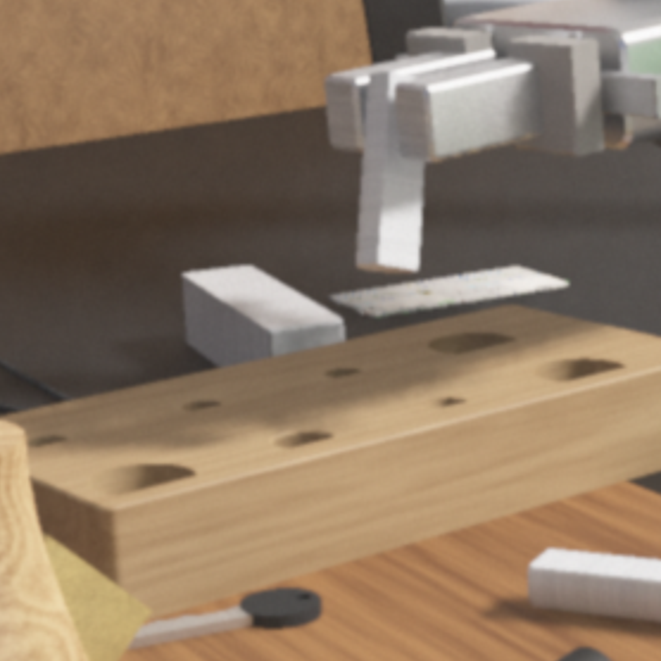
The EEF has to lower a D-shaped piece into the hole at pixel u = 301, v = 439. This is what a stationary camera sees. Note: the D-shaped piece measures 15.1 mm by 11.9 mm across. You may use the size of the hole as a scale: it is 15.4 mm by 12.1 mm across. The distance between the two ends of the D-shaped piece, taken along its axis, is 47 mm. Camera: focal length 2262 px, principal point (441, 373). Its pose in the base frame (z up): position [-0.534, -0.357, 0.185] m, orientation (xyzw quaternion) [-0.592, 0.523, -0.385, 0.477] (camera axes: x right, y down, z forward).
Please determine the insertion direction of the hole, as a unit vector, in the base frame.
[0.00, 0.00, -1.00]

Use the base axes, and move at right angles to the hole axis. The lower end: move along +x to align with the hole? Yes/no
No

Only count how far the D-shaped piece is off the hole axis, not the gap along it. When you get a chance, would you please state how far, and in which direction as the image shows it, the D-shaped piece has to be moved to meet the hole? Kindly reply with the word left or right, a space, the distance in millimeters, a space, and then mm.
left 23.5 mm

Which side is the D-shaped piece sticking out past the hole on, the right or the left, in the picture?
right

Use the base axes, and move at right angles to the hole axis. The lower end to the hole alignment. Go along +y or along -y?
+y

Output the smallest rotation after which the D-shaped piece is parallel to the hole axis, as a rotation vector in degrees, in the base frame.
[-3, -20, 0]

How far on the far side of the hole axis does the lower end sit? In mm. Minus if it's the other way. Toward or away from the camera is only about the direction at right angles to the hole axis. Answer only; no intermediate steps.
-2.5

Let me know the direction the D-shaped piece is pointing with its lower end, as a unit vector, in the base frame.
[-0.34, 0.05, -0.94]

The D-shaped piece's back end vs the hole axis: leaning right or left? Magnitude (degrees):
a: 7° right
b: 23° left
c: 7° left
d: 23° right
a

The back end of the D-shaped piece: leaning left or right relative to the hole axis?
Right

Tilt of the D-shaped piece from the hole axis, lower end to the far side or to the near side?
Near side

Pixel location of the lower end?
(387, 267)

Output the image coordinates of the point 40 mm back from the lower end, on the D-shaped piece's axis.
(397, 107)

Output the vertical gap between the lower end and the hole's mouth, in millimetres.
43.1 mm

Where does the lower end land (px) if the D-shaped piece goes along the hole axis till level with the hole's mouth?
(395, 436)

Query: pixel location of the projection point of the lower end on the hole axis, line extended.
(291, 270)

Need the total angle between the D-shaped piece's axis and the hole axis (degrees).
20°
